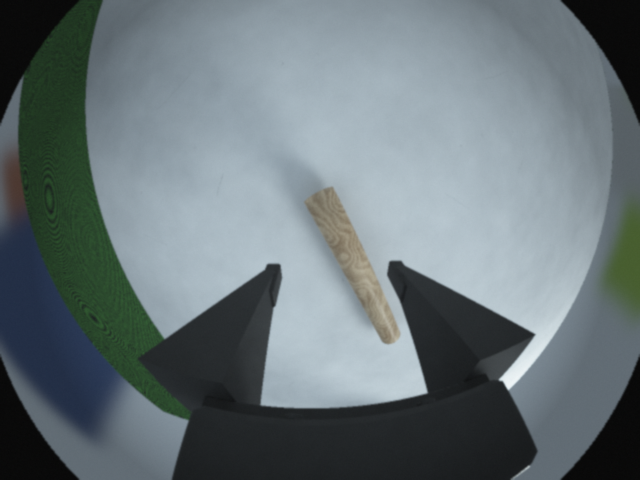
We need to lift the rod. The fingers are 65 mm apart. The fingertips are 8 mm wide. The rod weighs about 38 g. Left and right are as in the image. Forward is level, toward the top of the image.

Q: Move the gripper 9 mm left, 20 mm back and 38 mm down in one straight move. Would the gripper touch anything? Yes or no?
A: Yes
